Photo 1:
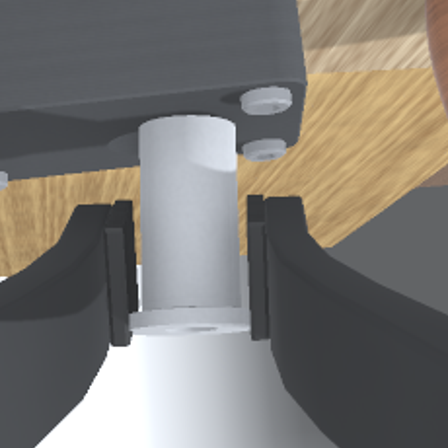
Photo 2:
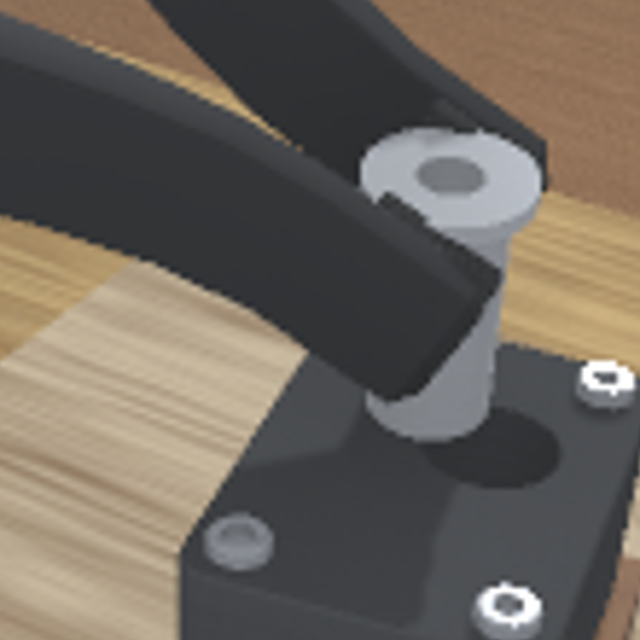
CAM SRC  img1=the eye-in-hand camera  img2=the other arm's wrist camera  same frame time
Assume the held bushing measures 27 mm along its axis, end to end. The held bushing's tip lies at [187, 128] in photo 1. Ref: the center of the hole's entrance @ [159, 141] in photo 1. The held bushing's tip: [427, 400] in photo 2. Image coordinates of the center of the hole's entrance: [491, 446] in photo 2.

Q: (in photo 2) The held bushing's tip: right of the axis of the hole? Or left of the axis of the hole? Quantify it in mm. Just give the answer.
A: Left, 7 mm
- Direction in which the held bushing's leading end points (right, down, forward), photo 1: [-0.05, -0.97, 0.25]
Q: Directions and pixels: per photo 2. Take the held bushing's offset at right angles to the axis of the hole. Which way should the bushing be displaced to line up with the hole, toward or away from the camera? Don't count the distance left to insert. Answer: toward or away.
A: toward
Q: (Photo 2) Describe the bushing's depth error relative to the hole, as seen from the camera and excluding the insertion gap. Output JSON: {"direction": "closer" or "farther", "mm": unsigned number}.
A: {"direction": "farther", "mm": 6}
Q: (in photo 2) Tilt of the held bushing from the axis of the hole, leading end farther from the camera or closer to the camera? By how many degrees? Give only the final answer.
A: Farther, 4.4 degrees
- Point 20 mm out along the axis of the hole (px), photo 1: [173, 279]
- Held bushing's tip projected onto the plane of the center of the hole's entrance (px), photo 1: [186, 123]
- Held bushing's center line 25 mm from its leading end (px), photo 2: [448, 197]
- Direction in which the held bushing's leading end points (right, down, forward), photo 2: [-0.03, 0.66, 0.75]
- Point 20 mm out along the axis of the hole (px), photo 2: [517, 279]
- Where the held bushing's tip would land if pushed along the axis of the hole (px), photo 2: [426, 405]
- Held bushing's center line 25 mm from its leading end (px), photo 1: [191, 311]
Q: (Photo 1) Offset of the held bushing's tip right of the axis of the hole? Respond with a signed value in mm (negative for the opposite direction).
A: 4
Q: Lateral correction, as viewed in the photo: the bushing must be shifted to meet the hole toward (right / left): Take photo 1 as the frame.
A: Left
